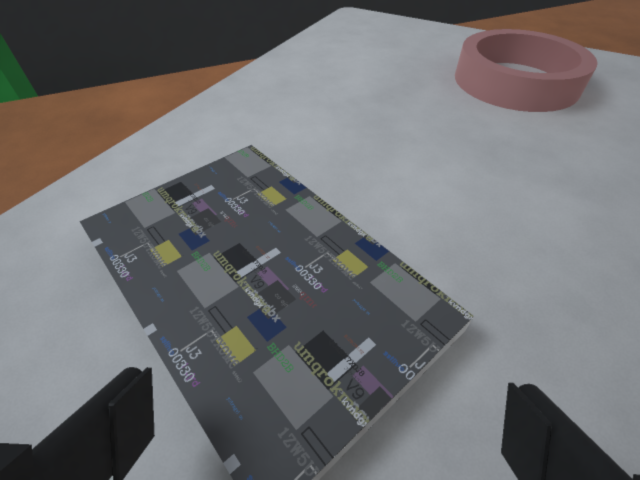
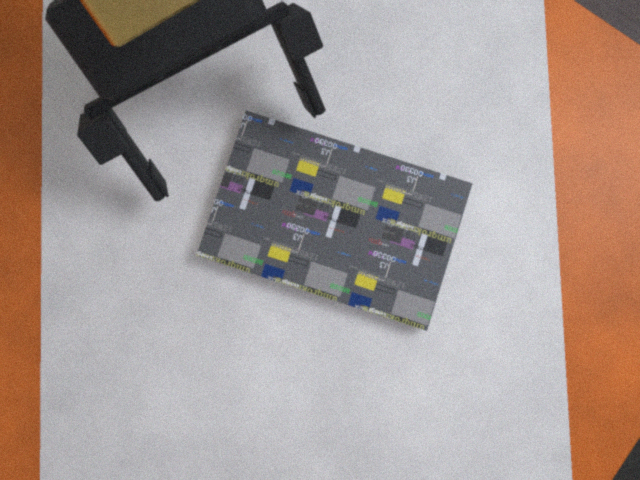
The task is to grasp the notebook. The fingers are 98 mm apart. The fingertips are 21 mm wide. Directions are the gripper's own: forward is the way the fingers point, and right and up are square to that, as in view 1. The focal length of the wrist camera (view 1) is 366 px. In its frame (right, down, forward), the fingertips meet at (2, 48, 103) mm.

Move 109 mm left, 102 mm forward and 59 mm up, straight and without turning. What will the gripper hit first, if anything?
The notebook

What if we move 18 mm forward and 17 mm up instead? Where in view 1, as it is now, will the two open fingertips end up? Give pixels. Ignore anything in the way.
(178, 320) and (483, 332)

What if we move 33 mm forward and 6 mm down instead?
(196, 367) and (460, 378)

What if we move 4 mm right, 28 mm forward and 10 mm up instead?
(202, 332) and (482, 343)

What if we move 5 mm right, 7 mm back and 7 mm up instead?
(156, 392) and (538, 409)
